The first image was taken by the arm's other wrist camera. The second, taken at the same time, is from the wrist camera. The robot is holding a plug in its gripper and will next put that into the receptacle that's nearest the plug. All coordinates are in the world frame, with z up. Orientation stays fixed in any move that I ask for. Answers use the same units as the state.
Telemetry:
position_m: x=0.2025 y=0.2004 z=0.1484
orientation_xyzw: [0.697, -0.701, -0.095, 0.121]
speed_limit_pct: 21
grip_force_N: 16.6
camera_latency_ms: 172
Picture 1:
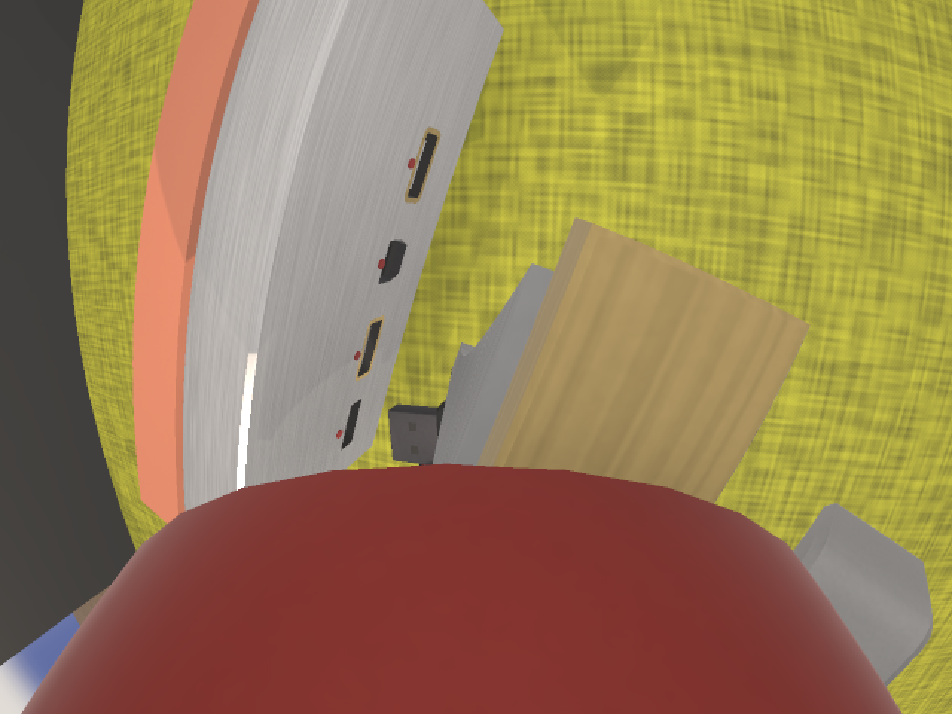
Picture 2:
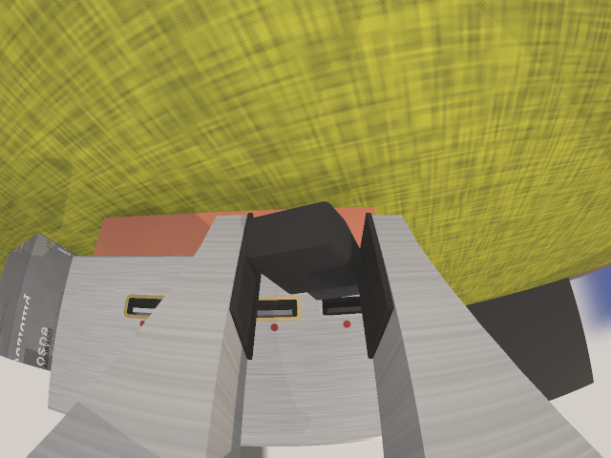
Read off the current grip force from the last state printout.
16.6 N
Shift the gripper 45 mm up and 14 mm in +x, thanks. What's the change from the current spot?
x=0.0140 y=0.0000 z=0.0450
